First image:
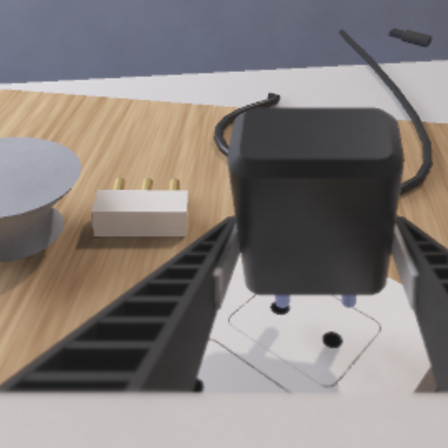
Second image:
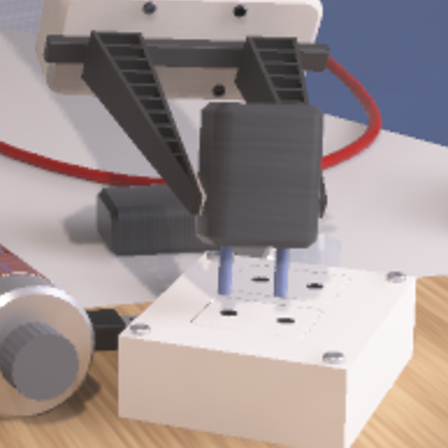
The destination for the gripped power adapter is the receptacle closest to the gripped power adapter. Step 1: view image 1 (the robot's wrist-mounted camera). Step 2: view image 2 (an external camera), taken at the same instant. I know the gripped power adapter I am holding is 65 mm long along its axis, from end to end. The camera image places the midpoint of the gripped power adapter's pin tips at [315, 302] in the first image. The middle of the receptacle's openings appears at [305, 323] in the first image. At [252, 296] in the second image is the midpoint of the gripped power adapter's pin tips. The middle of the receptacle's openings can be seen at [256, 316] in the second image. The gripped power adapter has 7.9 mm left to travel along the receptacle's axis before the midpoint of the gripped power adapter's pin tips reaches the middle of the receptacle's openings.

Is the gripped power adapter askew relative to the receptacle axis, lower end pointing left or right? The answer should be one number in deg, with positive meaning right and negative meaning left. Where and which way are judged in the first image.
5
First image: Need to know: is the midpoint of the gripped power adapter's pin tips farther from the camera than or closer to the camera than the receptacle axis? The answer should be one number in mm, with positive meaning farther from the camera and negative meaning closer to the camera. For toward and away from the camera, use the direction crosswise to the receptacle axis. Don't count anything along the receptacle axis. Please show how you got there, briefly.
The first image: lower end at [315, 302], receptacle at [305, 323]
The second image: lower end at [252, 296], receptacle at [256, 316]
Let g be the gap along the axis, d the offset away from the first image's camera, and s the offset to the right in the first image
s ≈ 2.0 mm
In the first image it looks 6.2 mm out along the axis: 0.69 g + 0.72 d - 0.01 s = 6.2
In the second image it looks 6.9 mm out along the axis: 0.94 g - 0.34 d - 0.08 s = 6.9
Solving: g = 7.9 mm, d = 1.1 mm
Answer: 1.1
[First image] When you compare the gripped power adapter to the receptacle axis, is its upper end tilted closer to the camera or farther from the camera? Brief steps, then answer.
Lower end at [315, 302]
50 mm back along its center line: [315, 181]
If it were straight, that would be at [338, 153]
The difference has a component of 25.4 px closer to the camera
At about 2.18 px/mm, that's 25.4 / 2.18 = 11.7 mm
Its upper end leans asin(11.7 / 50) = 14° that way, so its lower end points farther from the camera
Answer: Closer
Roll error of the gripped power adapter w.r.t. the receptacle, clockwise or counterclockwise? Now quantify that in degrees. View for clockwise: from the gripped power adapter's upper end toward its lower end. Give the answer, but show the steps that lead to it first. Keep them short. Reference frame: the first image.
Across its lower end, its midline runs from [275, 302] to [355, 302]
Matched to the receptacle, that would run from [284, 282] to [349, 323]
So it's rolled about 36° counterclockwise
Answer: Counterclockwise, 36°
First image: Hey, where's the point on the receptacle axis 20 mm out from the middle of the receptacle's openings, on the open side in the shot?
[313, 271]
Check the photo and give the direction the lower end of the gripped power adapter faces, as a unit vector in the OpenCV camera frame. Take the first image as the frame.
[0.00, 0.73, 0.68]
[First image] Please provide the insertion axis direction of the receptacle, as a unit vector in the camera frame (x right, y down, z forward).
[-0.11, 0.86, 0.50]
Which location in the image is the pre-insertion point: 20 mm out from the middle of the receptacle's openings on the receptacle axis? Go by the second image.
[258, 261]
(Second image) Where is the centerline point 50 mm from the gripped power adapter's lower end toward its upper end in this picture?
[260, 148]
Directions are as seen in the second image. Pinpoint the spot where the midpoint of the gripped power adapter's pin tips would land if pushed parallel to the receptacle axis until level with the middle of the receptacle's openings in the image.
[251, 318]
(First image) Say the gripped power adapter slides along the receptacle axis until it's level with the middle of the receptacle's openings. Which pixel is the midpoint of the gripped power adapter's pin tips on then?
[312, 321]
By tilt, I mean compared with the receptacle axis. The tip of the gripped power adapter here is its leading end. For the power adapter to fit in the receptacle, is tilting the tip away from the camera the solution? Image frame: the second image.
Yes
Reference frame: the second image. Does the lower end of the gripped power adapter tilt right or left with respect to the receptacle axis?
Left
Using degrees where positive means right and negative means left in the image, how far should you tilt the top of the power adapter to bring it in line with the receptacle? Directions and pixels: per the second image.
-2°
